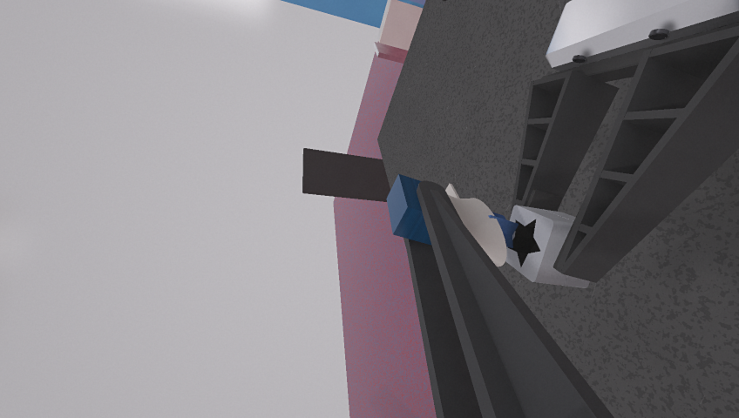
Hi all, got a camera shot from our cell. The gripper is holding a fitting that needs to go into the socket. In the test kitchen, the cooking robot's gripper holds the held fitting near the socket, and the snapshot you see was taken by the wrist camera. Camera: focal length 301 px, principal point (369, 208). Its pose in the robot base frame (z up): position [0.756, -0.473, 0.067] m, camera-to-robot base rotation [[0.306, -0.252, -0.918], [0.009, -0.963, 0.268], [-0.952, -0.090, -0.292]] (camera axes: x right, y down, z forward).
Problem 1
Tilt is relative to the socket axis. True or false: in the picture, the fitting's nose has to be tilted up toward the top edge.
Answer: True
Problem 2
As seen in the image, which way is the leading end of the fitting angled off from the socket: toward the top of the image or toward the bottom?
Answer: bottom
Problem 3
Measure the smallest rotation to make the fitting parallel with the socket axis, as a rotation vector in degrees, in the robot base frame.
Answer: [5, -8, 2]
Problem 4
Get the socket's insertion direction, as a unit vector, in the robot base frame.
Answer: [0.14, -0.09, -0.99]
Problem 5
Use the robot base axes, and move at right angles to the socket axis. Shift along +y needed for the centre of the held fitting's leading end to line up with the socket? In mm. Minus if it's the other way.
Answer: -3
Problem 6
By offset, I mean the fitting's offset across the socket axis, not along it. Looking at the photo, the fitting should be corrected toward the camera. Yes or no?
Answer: Yes
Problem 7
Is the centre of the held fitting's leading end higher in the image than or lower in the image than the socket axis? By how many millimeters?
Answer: 1 mm higher
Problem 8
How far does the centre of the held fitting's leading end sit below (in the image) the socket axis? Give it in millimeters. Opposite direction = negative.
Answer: -1
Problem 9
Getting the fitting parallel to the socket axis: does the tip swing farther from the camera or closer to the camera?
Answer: Closer
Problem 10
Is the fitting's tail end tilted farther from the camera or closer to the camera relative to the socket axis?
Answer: Closer
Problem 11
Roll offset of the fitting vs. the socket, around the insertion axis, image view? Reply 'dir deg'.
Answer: cw 20
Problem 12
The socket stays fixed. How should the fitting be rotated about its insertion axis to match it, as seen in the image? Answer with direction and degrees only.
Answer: counterclockwise 20 degrees
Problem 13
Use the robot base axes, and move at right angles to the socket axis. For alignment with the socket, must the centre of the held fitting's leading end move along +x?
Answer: Yes
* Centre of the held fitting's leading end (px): (504, 234)
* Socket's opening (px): (523, 240)
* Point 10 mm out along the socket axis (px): (502, 237)
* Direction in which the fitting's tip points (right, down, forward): [0.93, 0.27, 0.24]
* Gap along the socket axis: 5 mm
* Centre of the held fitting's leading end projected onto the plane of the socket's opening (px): (513, 236)
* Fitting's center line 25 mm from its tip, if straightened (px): (452, 227)
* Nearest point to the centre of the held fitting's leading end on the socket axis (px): (513, 239)
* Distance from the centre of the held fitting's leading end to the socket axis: 7 mm
